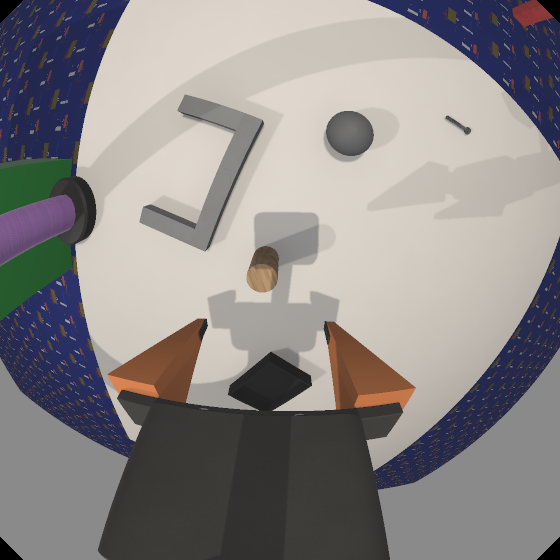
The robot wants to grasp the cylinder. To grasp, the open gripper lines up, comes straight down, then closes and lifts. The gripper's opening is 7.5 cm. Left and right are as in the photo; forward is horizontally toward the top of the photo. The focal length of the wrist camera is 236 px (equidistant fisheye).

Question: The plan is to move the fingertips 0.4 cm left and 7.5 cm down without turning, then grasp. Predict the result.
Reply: It's held firmly, and lifts cleanly.
